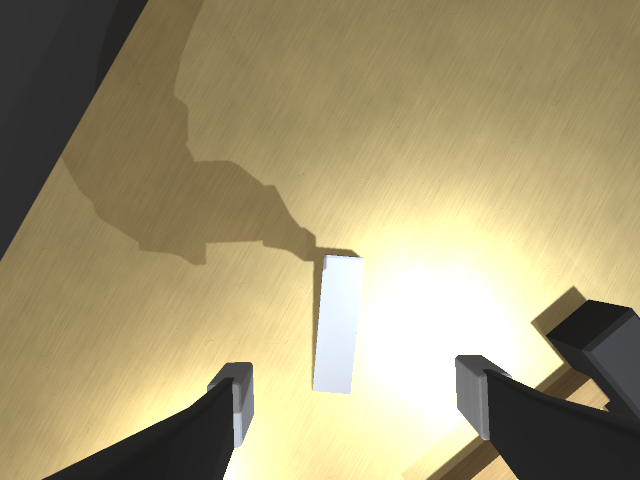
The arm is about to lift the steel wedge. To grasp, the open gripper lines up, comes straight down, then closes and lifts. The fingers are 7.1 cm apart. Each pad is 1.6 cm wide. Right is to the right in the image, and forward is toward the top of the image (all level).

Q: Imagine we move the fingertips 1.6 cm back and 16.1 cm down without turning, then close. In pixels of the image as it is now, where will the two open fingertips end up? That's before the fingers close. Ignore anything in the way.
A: (291, 329) and (380, 326)

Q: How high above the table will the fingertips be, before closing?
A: 0.7 cm

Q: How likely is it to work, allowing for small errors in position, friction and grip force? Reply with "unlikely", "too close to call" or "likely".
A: likely
